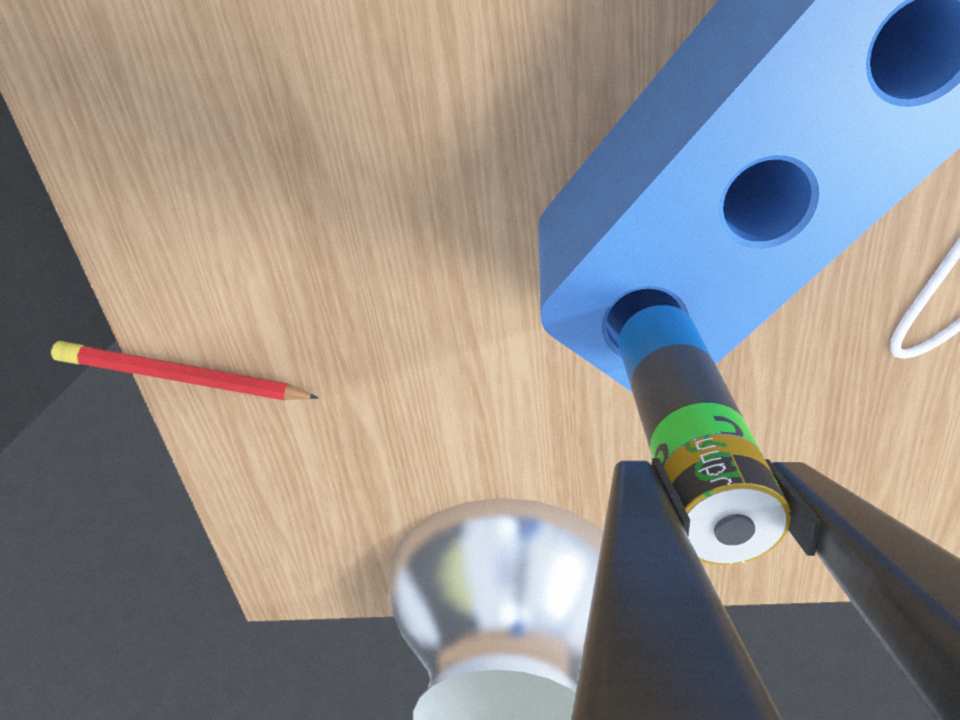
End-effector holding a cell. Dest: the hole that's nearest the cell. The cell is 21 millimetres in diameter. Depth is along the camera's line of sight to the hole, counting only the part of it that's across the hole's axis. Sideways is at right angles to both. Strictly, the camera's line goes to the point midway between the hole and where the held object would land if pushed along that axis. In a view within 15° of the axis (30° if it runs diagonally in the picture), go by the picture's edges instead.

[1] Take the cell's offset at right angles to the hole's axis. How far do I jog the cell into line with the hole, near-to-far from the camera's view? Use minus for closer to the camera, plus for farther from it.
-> -1 mm
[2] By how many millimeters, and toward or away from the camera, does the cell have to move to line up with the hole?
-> 1 mm toward the camera.
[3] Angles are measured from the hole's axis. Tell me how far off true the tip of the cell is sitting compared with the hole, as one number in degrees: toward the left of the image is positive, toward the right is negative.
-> 2°
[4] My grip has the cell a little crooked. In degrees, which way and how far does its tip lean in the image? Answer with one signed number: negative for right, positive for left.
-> 2°
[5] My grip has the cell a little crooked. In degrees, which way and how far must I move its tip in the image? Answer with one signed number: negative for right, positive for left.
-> -2°
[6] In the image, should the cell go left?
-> Yes
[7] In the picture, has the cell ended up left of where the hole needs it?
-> No
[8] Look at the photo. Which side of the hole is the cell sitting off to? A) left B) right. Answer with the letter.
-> B
